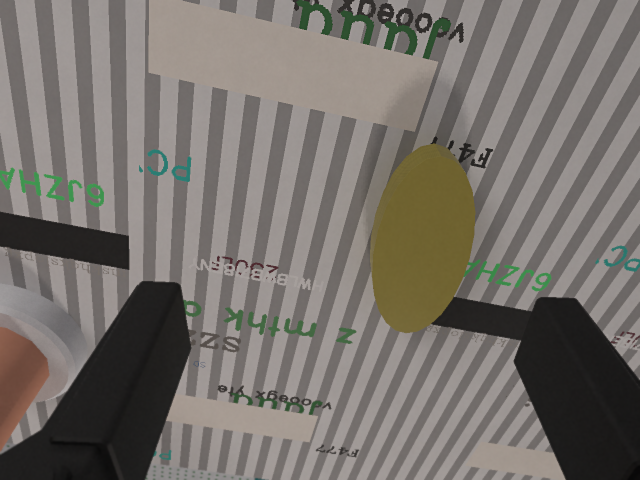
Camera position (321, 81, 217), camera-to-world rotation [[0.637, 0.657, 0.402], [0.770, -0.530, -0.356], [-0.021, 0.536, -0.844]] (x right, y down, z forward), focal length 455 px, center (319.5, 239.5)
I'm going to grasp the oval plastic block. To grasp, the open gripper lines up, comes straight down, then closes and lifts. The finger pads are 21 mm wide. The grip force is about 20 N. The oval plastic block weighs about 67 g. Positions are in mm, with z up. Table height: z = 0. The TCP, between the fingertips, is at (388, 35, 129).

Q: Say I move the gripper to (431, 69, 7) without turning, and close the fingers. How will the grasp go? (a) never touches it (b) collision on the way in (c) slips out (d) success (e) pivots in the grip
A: d

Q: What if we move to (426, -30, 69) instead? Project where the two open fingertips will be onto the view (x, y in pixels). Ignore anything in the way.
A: (190, 344) and (382, 351)

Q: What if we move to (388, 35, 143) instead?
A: (171, 358) and (544, 373)

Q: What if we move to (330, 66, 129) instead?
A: (60, 50) and (535, 69)
